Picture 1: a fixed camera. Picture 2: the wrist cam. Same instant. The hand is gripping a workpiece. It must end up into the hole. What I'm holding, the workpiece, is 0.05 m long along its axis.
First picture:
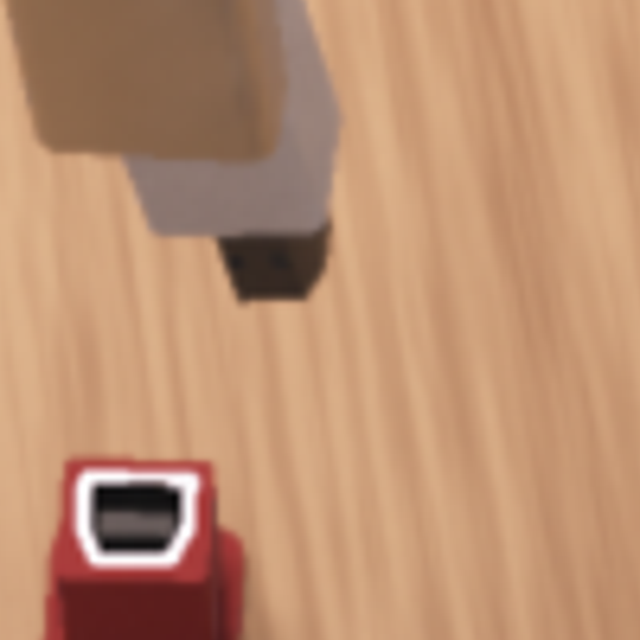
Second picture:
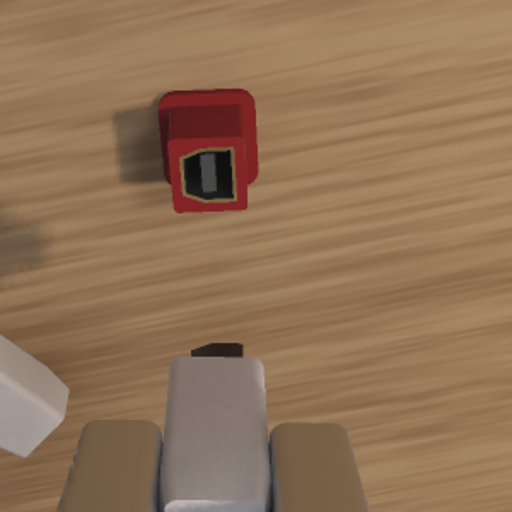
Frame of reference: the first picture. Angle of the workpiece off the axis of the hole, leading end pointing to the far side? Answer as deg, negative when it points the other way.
-2
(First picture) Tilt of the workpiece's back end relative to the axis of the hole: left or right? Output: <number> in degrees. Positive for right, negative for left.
-10
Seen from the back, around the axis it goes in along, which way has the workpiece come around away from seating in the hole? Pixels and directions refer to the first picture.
Clockwise
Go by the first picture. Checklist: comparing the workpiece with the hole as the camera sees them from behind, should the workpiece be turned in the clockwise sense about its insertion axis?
No
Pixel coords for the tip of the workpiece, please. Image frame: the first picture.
x=277, y=265
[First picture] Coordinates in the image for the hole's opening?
x=135, y=519
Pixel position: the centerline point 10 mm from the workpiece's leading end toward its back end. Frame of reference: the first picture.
x=251, y=189
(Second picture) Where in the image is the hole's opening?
x=208, y=175
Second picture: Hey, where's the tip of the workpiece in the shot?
x=216, y=368
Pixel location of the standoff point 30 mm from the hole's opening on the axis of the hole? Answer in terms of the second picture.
x=206, y=268
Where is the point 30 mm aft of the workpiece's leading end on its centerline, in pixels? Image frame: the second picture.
x=215, y=466
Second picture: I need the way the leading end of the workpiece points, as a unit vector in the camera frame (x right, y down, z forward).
[-0.06, -0.45, 0.89]
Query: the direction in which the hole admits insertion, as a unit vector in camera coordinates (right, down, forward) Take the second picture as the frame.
[-0.06, -0.59, 0.80]
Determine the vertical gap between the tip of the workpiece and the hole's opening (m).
0.0357 m
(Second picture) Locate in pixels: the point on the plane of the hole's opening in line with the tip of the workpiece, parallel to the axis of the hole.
x=217, y=248
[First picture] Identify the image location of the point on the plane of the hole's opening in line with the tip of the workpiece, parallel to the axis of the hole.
x=293, y=515
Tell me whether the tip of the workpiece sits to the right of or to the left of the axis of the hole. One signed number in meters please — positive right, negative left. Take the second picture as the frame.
0.0017
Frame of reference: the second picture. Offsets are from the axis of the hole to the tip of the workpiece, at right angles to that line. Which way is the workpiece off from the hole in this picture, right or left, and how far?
Right, 1.7 mm
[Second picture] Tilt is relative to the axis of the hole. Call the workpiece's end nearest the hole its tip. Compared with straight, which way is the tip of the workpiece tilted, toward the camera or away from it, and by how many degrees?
Away from the camera, 10°
